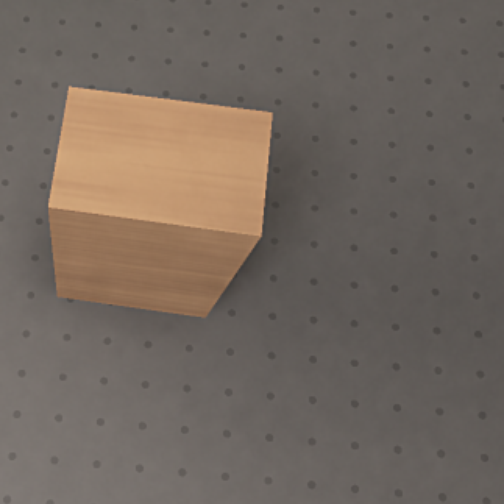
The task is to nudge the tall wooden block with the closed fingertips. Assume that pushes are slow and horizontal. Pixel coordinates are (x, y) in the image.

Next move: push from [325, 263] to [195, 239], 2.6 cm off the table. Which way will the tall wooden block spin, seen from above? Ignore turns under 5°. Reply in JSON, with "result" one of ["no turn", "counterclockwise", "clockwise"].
{"result": "no turn"}
